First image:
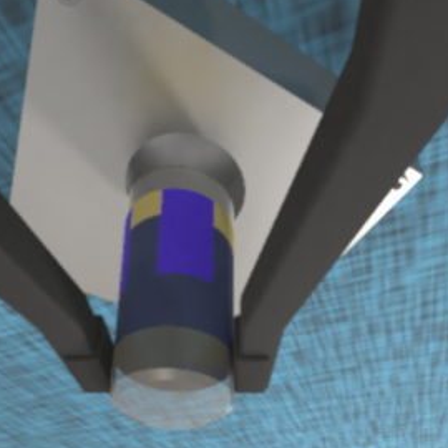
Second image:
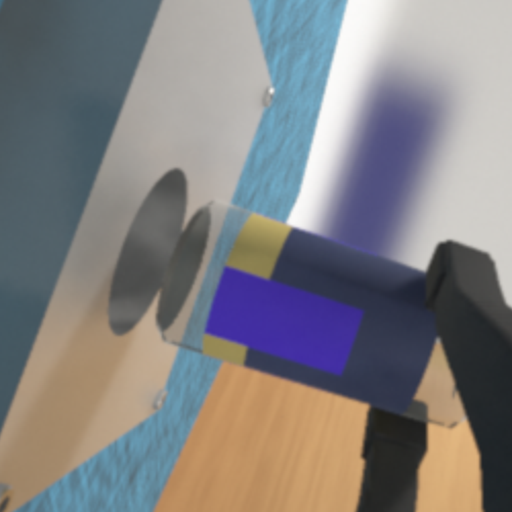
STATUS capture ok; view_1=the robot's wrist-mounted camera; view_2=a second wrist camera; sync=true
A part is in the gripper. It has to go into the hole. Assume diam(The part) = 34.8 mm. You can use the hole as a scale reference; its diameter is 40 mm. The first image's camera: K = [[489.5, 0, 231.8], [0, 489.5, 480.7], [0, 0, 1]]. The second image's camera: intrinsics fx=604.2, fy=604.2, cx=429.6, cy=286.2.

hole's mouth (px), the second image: [151, 252]
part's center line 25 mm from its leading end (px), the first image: [178, 271]
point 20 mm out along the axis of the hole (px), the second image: [238, 280]
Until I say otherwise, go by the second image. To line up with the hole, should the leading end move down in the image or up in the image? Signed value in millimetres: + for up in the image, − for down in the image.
1.2
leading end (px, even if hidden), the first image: [181, 210]
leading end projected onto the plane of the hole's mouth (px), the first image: [181, 192]
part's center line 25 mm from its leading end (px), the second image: [290, 302]
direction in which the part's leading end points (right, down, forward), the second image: [-0.93, -0.32, -0.16]
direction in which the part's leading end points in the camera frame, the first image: [0.00, -0.95, 0.32]
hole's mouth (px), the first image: [185, 192]
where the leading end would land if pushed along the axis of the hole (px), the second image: [150, 257]
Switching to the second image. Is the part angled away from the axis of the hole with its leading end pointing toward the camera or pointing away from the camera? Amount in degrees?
0°
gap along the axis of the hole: 7.8 mm
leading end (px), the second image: [185, 268]
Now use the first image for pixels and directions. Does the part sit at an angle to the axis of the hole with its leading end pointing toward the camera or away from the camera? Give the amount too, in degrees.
0°
